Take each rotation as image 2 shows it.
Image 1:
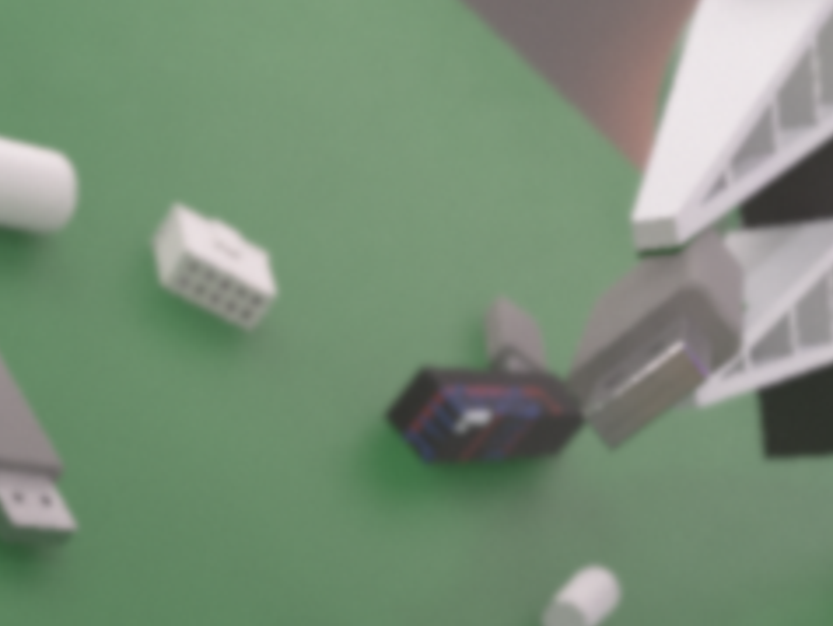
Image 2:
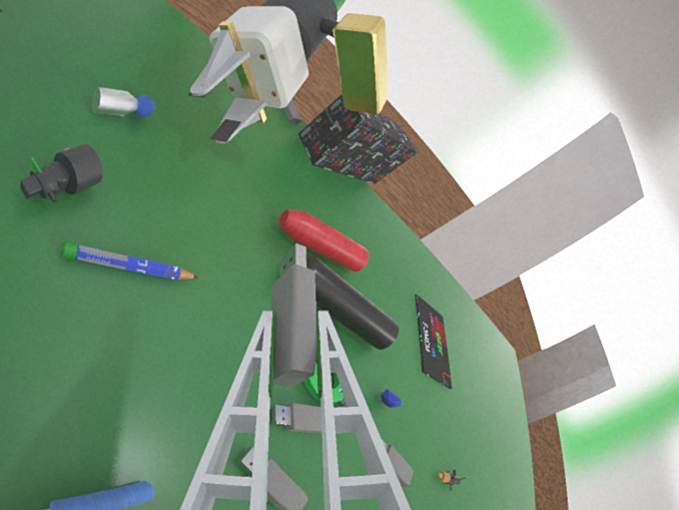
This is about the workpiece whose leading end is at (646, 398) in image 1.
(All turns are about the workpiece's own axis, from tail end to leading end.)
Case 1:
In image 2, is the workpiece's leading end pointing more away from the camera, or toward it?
away
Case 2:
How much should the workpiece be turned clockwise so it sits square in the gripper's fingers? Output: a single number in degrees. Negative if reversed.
-30.1
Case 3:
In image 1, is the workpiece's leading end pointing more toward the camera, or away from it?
toward
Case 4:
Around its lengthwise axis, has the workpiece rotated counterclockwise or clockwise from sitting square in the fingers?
clockwise
